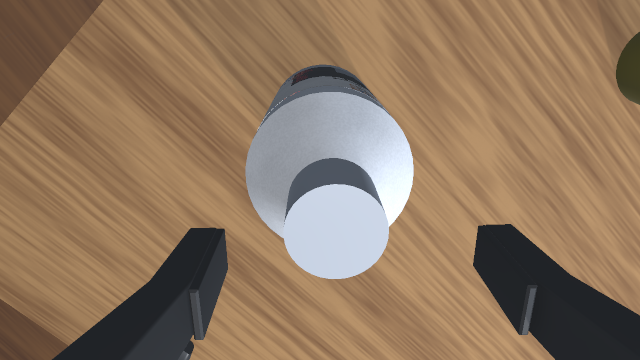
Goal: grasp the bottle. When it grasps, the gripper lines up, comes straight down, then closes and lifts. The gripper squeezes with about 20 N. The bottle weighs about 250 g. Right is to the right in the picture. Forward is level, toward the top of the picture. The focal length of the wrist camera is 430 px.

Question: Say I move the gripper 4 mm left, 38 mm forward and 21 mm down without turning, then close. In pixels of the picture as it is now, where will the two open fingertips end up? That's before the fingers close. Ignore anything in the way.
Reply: [217, 94] and [452, 93]

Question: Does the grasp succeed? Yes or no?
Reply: No

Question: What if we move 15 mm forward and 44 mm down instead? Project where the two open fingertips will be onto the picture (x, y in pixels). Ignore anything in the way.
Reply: [247, 151] and [436, 149]

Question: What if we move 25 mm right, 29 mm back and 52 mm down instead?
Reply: [316, 247] and [480, 245]

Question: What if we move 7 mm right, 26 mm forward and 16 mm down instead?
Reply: [256, 141] and [490, 138]

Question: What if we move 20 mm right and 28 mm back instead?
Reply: [301, 331] and [529, 327]
